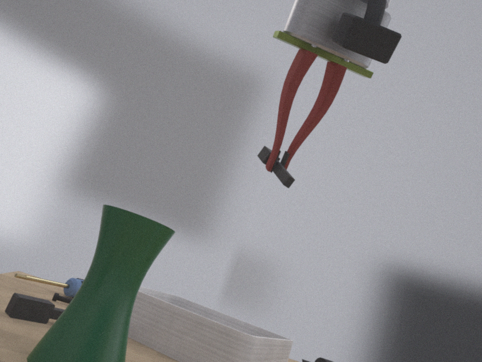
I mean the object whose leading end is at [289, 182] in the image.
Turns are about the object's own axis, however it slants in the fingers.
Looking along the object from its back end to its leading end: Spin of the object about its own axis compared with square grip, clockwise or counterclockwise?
counterclockwise
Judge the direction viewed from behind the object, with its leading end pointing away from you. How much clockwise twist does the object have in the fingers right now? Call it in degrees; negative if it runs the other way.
-14
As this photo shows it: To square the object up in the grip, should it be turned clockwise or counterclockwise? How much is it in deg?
14° counterclockwise
